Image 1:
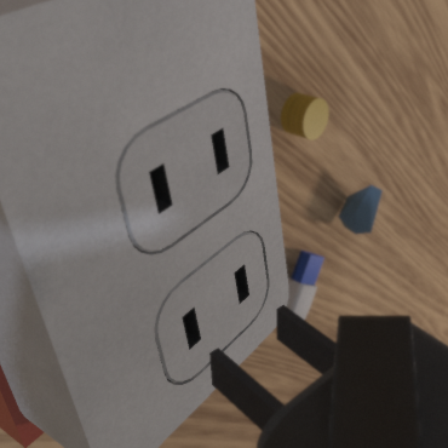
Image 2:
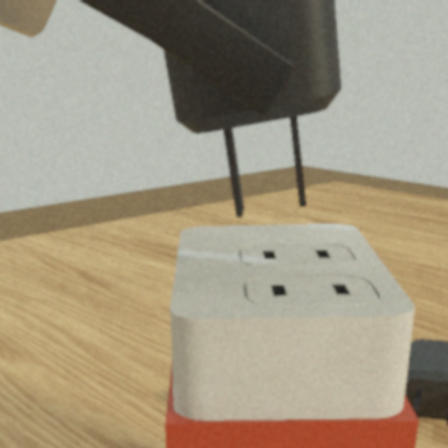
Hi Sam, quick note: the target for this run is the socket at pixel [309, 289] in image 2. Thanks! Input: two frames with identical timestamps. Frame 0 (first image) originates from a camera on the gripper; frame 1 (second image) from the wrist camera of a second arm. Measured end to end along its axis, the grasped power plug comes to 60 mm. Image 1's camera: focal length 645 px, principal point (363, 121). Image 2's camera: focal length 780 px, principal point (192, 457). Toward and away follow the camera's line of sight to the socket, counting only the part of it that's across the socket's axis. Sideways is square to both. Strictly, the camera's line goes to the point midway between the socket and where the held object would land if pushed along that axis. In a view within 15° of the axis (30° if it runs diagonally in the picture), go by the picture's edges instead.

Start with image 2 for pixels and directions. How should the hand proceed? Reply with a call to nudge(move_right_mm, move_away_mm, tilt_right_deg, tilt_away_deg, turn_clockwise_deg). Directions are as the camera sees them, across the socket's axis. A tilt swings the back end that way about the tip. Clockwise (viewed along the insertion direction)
nudge(8.4, -5.5, 9, 3, -5)
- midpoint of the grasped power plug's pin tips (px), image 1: (247, 342)
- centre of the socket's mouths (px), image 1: (217, 305)
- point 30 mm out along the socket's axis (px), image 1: (358, 376)
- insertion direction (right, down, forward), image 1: [-0.84, -0.23, 0.49]
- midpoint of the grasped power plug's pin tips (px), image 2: (271, 208)
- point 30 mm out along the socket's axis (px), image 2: (317, 132)
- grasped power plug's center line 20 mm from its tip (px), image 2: (257, 103)
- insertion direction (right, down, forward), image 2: [0.02, 0.88, 0.48]
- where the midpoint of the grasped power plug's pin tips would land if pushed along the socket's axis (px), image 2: (269, 281)
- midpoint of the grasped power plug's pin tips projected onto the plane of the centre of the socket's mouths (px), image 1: (179, 306)
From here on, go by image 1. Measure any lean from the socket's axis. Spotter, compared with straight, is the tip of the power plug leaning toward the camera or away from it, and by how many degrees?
Away from the camera, 3.2°
